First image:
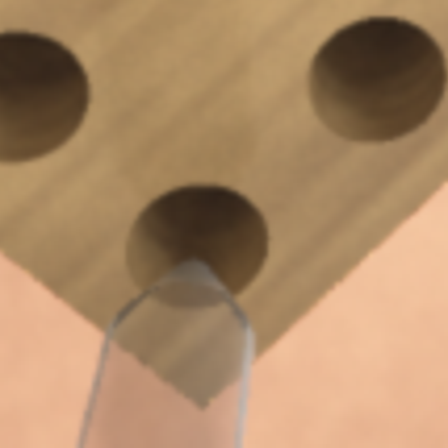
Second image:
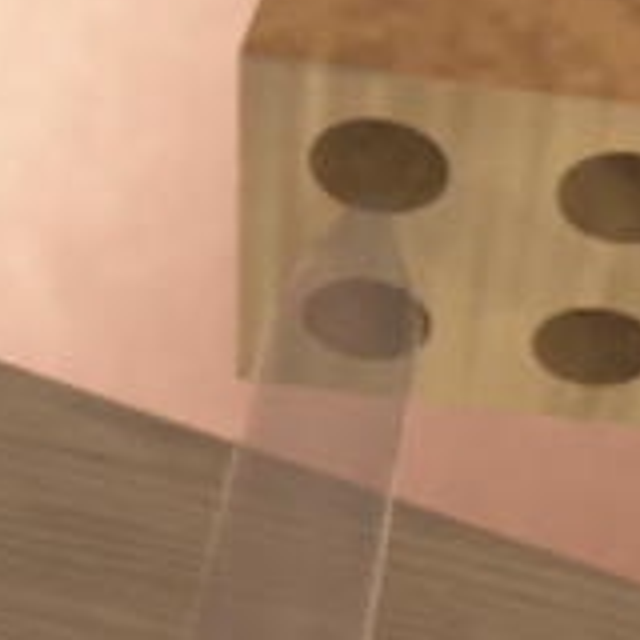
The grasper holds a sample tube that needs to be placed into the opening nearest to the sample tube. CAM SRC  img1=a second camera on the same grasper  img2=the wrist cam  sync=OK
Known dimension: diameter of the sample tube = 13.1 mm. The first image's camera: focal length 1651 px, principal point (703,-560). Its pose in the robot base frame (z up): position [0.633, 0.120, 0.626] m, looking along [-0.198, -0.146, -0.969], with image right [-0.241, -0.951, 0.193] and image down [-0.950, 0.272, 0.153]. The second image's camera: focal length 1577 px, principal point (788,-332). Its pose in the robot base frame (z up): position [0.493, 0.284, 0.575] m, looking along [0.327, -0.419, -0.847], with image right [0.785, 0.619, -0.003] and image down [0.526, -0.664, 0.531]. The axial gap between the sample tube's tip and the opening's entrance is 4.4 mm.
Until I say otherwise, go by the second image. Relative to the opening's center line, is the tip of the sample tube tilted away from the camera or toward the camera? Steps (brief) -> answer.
If it were straight, the sample tube would be seen about 52° from end-on
It's seen about 55° from end-on
Its tail end leans 55 - 52 = 3° away from the camera, so its tip points toward the camera
=> toward

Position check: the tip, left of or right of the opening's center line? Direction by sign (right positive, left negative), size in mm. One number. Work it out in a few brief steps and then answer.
Tip at (369,204), opening at (379,167)
Gap along the axis ≈ 4.4 mm
Pushed straight in, it lands at (379,166)
Its miss has a component of 0.6 px right
Scale that way ≈ 10.58 px/mm
Offset = 0.6 / 10.58 = 0.1 mm
=> 0.1

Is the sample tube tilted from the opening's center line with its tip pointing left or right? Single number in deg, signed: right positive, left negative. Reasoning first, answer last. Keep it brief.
Tip at (369,204)
30 mm back along its center line: (301,533)
If it were straight, that would be at (281,521)
The difference has a component of 22.7 px right
At about 13.08 px/mm, that's 22.7 / 13.08 = 1.7 mm
Its tail end leans asin(1.7 / 30) = 3° that way, so its tip points left
=> -3

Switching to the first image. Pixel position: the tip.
(191,276)

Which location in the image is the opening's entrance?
(197,247)

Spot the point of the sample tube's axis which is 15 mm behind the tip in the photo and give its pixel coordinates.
(173,375)

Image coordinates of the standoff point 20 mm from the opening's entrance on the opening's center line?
(173,392)

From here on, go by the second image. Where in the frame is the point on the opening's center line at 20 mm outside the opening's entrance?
(326,355)

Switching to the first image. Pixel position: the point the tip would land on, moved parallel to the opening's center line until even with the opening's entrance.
(196,247)
